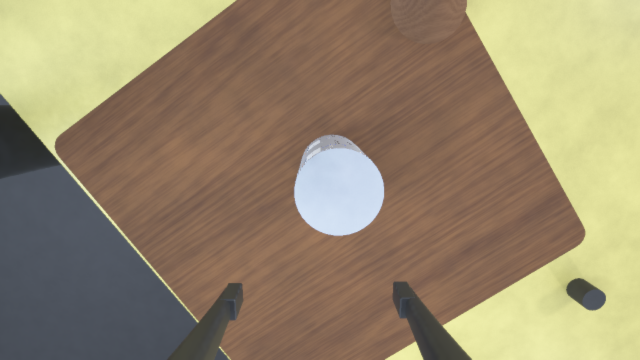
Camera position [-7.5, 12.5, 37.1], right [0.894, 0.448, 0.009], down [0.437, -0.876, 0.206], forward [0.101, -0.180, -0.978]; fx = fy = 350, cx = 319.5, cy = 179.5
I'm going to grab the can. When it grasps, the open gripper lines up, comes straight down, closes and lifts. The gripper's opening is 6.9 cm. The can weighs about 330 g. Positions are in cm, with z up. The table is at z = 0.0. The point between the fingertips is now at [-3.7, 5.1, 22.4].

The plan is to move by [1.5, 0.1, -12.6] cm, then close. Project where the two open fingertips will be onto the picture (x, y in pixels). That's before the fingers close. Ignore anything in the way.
[291, 219] and [376, 218]

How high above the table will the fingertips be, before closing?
9.8 cm

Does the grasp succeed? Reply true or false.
false

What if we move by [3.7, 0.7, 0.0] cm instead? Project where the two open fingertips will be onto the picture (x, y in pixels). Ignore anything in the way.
[321, 311] and [468, 310]

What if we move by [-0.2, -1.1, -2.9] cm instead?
[243, 279] and [369, 277]

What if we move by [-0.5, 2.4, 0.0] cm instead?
[255, 244] and [409, 242]
